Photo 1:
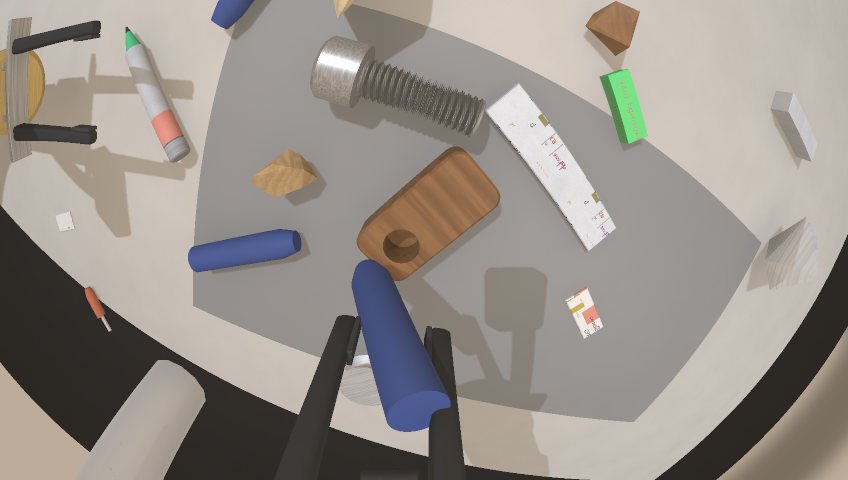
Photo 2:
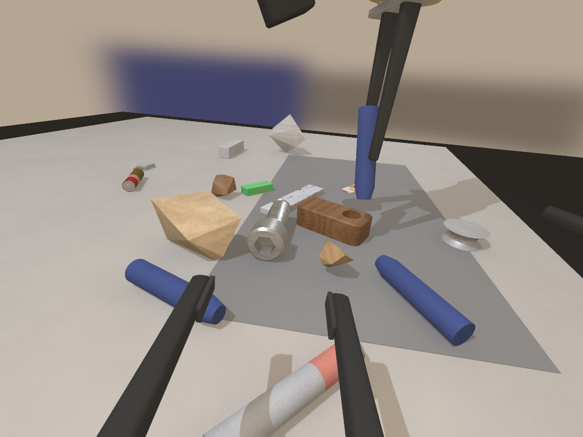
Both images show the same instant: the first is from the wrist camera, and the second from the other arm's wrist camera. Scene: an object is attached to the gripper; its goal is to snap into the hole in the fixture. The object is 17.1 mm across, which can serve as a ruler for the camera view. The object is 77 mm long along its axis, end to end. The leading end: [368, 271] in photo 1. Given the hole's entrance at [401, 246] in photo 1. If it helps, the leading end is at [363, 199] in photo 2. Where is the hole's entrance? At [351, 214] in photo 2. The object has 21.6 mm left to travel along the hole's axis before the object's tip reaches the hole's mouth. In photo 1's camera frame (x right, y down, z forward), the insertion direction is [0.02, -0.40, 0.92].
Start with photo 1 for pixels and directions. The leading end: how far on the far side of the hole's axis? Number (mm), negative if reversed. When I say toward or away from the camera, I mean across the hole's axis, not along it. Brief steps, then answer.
Photo 1: leading end at [368, 271], hole at [401, 246]
Photo 2: leading end at [363, 199], hole at [351, 214]
Let g be the gap along the axis, d the offset away from photo 1's camera, and s the offset to the right in photo 1
s ≈ -12.3 mm
In photo 1 it looks 12.7 mm out along the axis: 0.4 g + 0.91 d + 0.09 s = 12.7
In photo 2 it looks 15.2 mm out along the axis: 0.91 g + 0.09 d + 0.4 s = 15.2
Solving: g = 21.5 mm, d = 5.7 mm
Final answer: 5.7
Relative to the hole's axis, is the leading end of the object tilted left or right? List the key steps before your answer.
Leading end at [368, 271]
50 mm back along its center line: [394, 346]
If it were straight, that would be at [345, 346]
The difference has a component of 47.8 px right
At about 3.22 px/mm, that's 47.8 / 3.22 = 14.8 mm
Its tail end leans asin(14.8 / 50) = 17° that way, so its leading end points left
Final answer: Left
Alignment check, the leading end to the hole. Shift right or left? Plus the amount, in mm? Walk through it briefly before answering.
Leading end at [368, 271], hole at [401, 246]
Gap along the axis ≈ 21.6 mm
Pushed straight in, it lands at [374, 251]
Its miss has a component of 25.1 px left
Scale that way ≈ 2.03 px/mm
Offset = 25.1 / 2.03 = 12.4 mm
Final answer: Right, 12.4 mm
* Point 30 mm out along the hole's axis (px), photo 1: [396, 276]
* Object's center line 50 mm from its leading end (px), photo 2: [367, 140]
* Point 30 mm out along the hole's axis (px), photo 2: [356, 184]
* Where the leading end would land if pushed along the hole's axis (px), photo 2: [359, 220]
